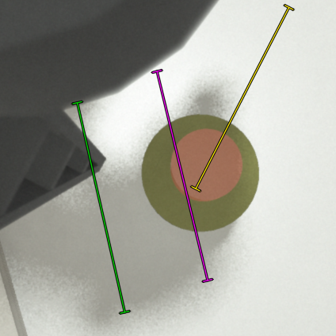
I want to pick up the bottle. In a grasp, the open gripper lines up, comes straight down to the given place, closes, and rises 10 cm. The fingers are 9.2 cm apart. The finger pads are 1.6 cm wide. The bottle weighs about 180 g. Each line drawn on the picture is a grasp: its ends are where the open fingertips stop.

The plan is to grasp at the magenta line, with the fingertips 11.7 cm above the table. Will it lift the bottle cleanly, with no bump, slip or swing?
Yes.
